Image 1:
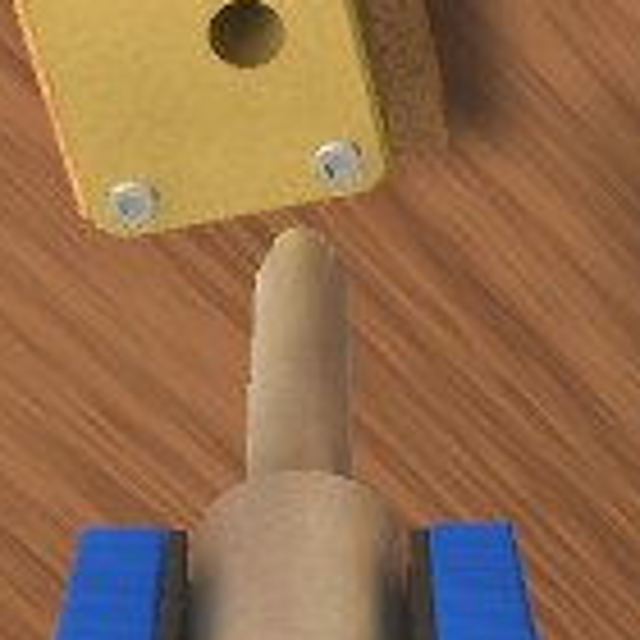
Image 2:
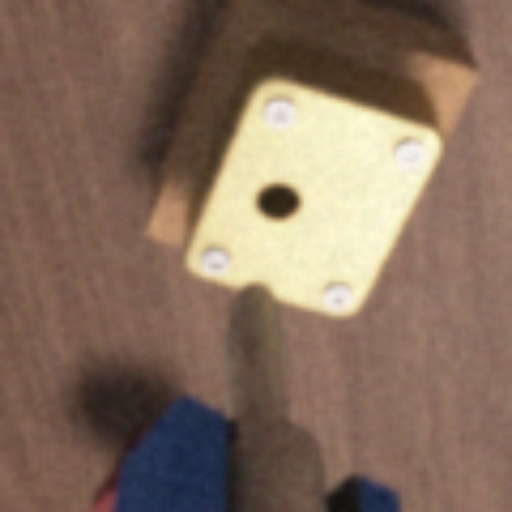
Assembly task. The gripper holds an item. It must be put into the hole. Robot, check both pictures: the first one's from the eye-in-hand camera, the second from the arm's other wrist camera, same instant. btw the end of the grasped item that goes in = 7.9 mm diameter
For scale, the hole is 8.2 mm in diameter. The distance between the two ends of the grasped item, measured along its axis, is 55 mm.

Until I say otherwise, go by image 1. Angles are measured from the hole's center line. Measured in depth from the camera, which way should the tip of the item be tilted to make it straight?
Away from the camera
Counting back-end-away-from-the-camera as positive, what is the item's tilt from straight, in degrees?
2 degrees
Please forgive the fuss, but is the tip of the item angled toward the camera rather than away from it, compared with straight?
Yes
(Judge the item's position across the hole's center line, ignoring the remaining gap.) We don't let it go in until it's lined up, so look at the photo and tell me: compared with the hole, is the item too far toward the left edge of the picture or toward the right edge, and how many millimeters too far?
Toward the right edge, 6.8 mm
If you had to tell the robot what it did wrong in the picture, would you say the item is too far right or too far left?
I'd say it's too far right.
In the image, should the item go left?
Yes
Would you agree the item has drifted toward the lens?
No
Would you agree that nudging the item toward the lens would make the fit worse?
No
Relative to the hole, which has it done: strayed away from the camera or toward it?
away
